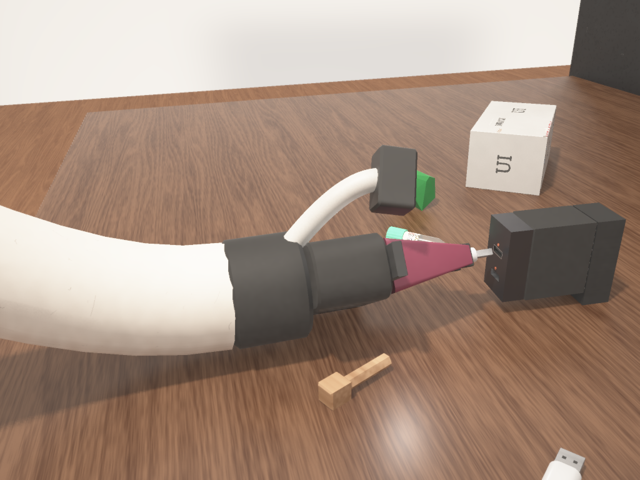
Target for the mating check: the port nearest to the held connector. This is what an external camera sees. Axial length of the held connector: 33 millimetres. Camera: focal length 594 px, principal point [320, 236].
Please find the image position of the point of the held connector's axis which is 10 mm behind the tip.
[475, 254]
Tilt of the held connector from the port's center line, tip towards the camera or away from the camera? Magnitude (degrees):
away, 3°
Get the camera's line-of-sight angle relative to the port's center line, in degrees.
65°
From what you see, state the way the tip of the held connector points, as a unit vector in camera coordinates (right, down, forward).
[0.97, -0.14, 0.21]
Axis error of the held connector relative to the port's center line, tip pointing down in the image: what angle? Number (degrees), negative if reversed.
-2
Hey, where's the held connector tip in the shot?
[488, 252]
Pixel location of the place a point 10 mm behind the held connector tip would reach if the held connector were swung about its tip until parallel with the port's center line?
[474, 254]
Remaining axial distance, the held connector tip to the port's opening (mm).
6.7 mm
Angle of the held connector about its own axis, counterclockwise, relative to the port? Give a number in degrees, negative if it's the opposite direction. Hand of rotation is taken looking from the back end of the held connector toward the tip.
36
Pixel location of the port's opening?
[497, 251]
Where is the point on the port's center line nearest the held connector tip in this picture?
[488, 252]
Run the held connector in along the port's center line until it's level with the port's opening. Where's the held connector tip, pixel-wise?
[497, 251]
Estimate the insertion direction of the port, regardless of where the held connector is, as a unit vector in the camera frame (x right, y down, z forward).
[0.98, -0.10, 0.16]
